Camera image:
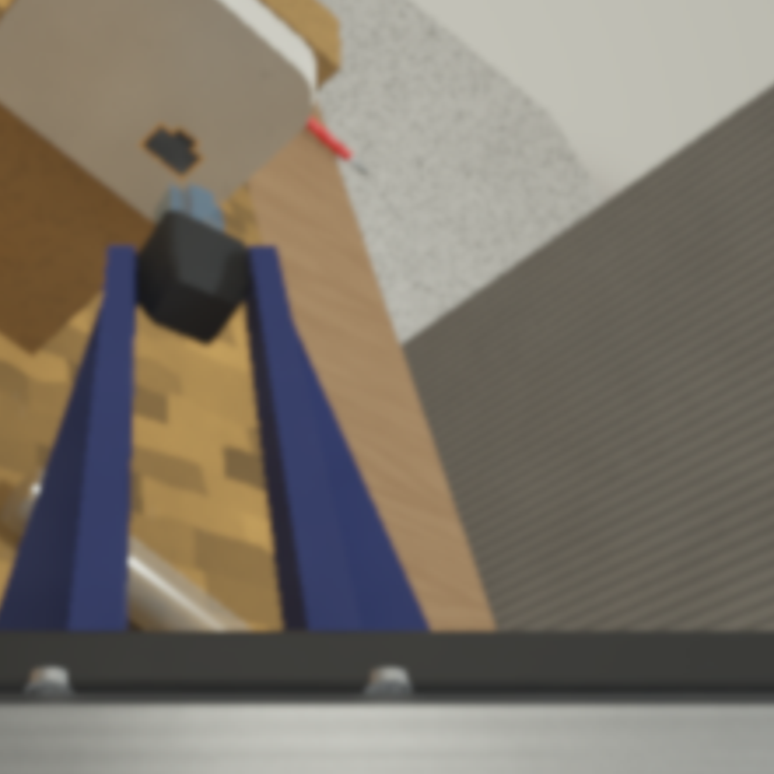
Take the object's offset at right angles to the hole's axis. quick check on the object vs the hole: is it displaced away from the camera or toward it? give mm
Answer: toward the camera, 3.9 mm
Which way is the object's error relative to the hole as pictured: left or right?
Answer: Right
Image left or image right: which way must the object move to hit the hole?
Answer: Image left
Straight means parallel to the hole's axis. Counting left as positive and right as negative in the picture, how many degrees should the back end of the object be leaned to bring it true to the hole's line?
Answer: 8.9°
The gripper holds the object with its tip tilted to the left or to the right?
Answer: The tip is tilted to the left.
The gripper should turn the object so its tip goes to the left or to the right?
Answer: So the tip goes to the right.
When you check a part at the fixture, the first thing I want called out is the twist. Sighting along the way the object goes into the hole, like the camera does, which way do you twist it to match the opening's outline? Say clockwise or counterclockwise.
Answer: clockwise
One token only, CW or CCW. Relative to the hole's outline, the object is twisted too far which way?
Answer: CCW
